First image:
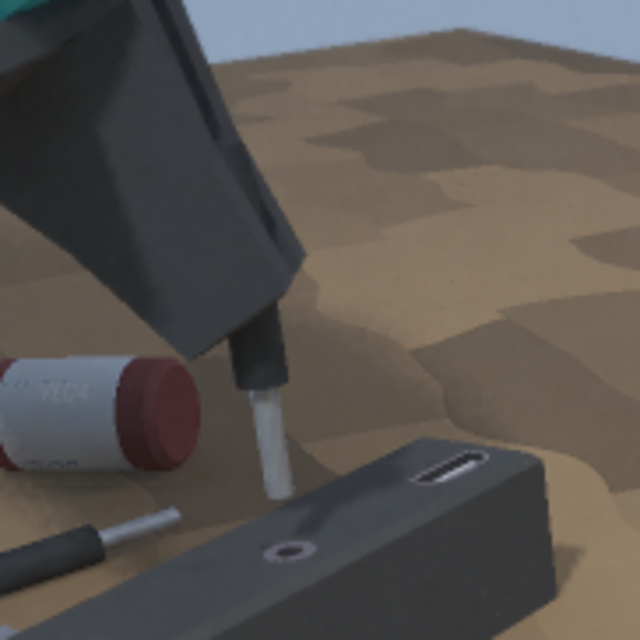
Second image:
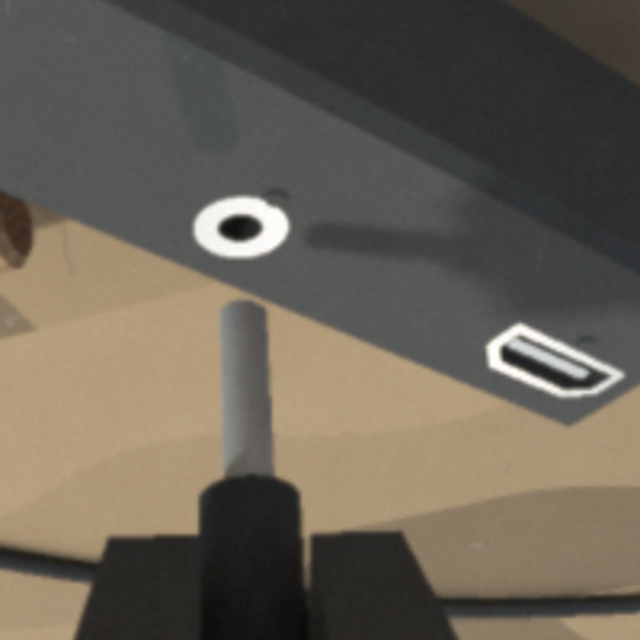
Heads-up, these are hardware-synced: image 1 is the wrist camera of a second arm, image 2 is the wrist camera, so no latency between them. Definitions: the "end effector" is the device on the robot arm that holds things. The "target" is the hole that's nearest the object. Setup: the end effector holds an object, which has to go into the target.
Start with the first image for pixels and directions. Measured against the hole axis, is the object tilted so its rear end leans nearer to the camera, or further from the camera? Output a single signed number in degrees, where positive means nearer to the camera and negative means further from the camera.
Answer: 0
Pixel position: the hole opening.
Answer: (289, 551)
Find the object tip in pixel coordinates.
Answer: (281, 498)
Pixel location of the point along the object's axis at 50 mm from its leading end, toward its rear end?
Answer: (227, 163)
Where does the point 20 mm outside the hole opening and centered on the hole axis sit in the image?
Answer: (269, 426)
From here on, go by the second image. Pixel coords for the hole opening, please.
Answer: (240, 227)
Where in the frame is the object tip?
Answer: (242, 308)
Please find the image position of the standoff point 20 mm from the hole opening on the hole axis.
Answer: (247, 424)
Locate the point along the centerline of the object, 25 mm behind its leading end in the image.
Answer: (252, 581)
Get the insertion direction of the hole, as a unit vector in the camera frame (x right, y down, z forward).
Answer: [-0.01, -0.79, 0.61]
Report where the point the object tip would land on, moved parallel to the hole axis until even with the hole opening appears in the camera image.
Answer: (240, 227)
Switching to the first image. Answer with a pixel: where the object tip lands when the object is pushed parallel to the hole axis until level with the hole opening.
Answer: (289, 551)
